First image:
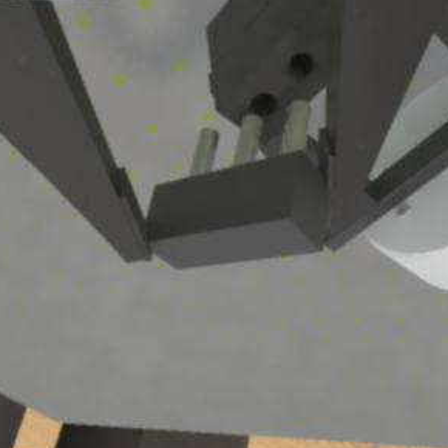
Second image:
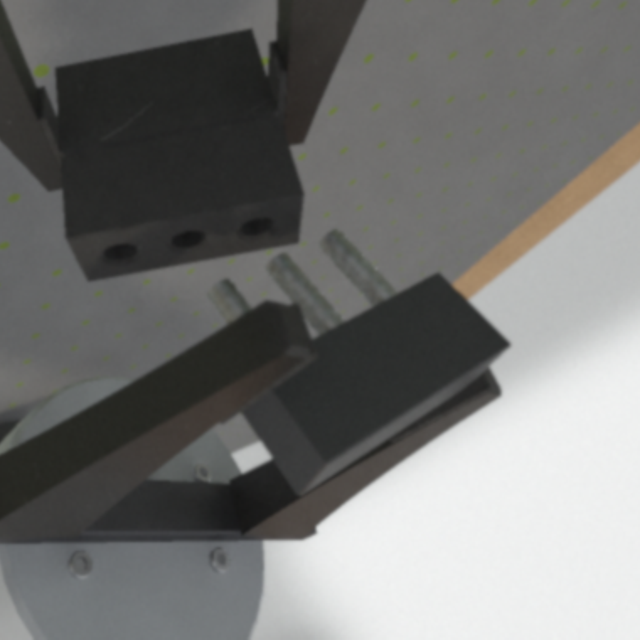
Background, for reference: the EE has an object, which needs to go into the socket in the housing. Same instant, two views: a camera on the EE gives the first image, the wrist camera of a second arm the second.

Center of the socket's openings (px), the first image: (301, 67)
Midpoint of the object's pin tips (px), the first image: (252, 121)
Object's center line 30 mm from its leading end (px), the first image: (227, 240)
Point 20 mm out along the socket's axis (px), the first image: (317, 121)
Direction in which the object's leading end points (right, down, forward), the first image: [0.19, -0.91, 0.36]
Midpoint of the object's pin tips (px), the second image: (276, 262)
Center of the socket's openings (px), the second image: (188, 242)
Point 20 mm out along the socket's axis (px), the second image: (208, 350)
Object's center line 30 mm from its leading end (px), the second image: (399, 408)
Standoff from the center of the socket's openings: 5.6 mm
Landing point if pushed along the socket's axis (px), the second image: (269, 234)
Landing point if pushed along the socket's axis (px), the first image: (249, 107)

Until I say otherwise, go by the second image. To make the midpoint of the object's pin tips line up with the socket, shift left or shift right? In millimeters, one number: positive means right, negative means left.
-13.9

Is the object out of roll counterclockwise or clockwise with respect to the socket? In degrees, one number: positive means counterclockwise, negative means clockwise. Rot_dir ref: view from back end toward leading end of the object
-15.7

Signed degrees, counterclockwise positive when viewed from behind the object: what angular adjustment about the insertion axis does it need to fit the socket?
+15.7

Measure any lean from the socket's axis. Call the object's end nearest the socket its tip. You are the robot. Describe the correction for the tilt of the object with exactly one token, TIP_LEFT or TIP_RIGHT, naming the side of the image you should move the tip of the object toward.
TIP_RIGHT

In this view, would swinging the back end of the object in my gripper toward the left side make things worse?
No

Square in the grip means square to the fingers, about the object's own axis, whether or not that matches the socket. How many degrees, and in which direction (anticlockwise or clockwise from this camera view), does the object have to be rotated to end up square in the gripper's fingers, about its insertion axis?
28.6°, clockwise

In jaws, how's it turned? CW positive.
-28.6°

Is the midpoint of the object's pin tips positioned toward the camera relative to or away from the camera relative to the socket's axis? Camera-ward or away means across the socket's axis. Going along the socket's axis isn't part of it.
Away

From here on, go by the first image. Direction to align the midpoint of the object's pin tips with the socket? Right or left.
Right

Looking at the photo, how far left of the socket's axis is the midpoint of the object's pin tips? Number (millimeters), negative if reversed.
13.1
